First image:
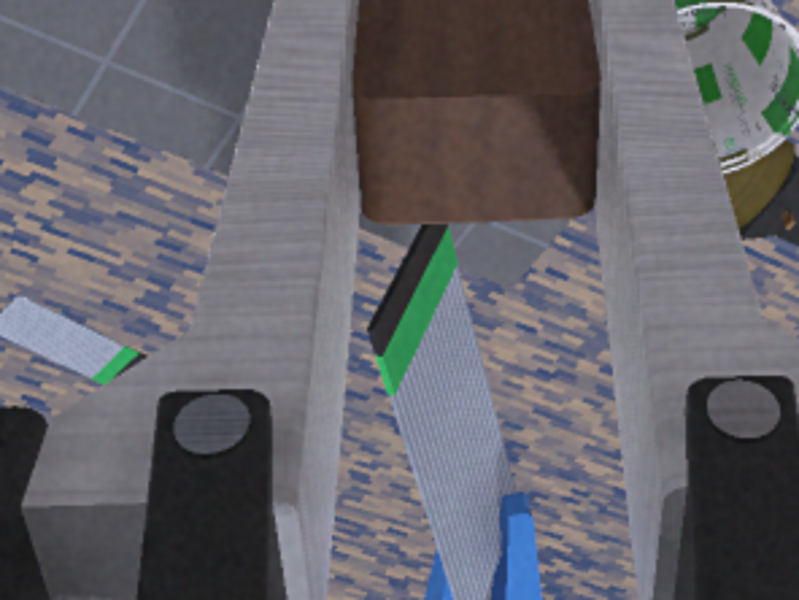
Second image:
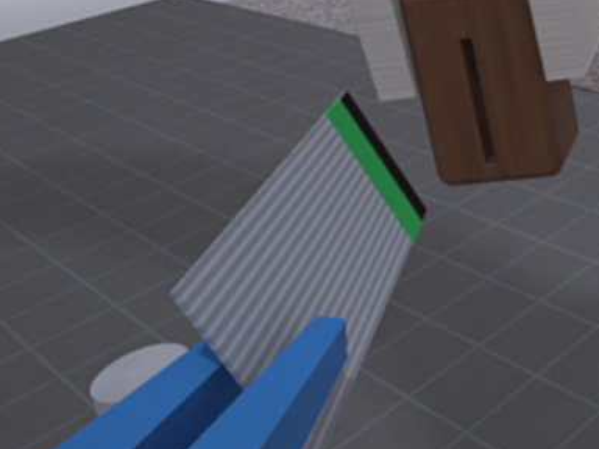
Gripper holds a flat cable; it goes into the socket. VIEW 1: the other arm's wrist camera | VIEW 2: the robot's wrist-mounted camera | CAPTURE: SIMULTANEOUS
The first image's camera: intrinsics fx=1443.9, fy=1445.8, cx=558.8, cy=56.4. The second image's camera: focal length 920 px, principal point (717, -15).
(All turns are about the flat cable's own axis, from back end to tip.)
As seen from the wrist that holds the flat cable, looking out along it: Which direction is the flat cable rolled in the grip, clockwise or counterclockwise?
counterclockwise
